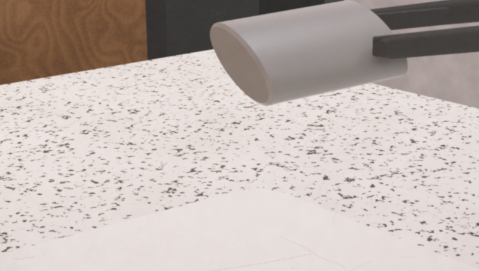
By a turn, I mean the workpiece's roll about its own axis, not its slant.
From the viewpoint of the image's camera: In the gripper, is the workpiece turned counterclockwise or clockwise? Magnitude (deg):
Clockwise, 23°
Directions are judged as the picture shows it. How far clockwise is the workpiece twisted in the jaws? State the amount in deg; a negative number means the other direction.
+23
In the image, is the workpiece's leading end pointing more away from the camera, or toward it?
Toward
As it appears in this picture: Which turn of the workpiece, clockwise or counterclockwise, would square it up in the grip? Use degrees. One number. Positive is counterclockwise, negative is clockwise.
+23
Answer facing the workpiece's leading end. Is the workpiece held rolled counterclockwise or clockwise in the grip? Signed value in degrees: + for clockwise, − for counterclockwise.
+23
